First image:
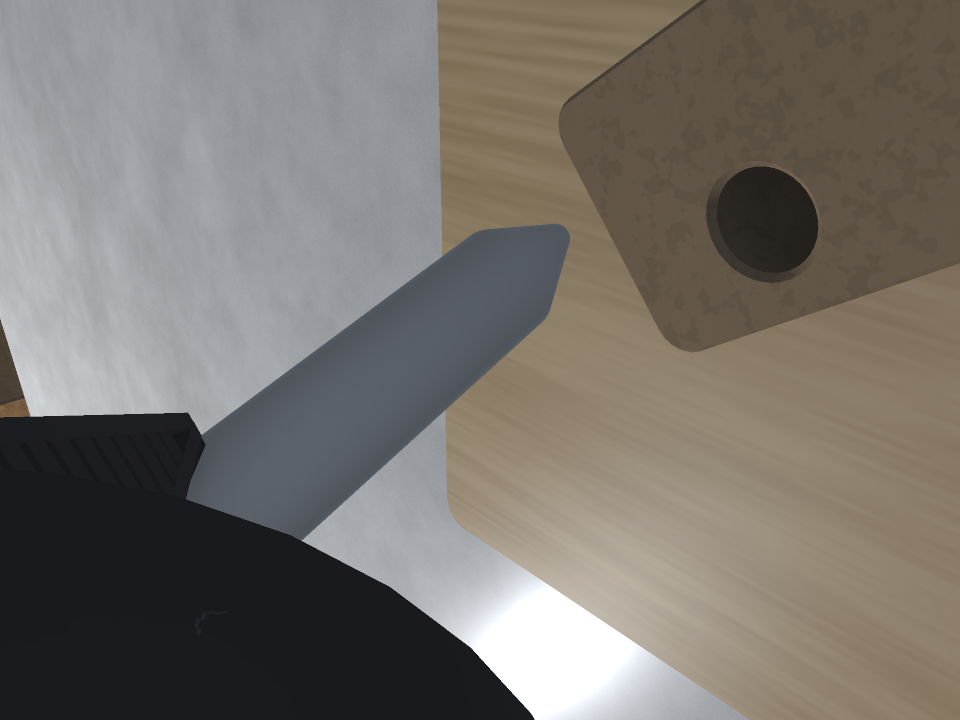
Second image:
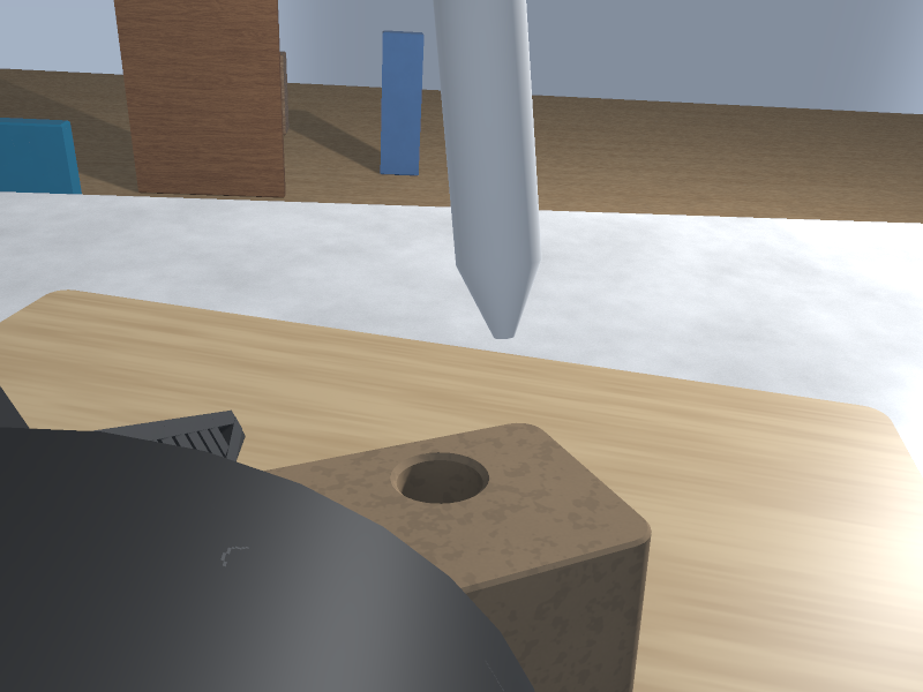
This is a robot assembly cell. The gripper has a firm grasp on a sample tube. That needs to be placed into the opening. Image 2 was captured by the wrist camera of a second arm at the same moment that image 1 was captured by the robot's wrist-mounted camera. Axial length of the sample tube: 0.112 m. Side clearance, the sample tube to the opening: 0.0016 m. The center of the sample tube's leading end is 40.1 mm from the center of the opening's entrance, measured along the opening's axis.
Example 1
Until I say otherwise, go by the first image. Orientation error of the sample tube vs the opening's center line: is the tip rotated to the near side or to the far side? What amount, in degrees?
2° to the far side
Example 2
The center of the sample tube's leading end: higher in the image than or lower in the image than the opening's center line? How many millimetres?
15.5 mm higher
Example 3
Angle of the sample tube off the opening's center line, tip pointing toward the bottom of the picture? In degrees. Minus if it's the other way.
-9
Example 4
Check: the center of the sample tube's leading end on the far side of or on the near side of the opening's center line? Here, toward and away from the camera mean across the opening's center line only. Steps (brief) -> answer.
The first image: tip at [559, 235], opening at [761, 223]
The second image: tip at [504, 336], opening at [439, 476]
Let g be the gap along the axis, d the offset away from the first image's camera, and s the offset downward in the first image
s ≈ -15.5 mm
In the first image it looks 28.2 mm out along the axis: 0.57 g + 0.82 d + 0.06 s = 28.2
In the second image it looks 28.9 mm out along the axis: 0.86 g + 0.21 d + 0.47 s = 28.9
Solving: g = 40.2 mm, d = 7.6 mm
So: Far side
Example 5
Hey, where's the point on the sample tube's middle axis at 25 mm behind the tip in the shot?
[469, 308]
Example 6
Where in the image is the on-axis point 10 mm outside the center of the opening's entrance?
[733, 240]
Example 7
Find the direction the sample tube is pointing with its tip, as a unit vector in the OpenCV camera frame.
[0.59, -0.52, 0.62]
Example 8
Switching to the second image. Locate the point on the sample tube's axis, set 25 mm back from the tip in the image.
[495, 216]
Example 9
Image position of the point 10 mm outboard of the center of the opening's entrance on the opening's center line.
[440, 439]
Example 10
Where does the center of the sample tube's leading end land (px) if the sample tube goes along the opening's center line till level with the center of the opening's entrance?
[498, 501]
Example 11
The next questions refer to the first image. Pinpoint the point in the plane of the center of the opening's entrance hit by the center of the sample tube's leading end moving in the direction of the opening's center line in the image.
[692, 167]
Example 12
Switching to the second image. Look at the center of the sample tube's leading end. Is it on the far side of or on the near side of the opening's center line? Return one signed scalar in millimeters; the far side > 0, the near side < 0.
-10.4
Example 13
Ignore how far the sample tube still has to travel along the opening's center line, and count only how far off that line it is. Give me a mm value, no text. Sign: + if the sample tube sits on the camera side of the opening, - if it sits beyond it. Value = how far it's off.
10.4
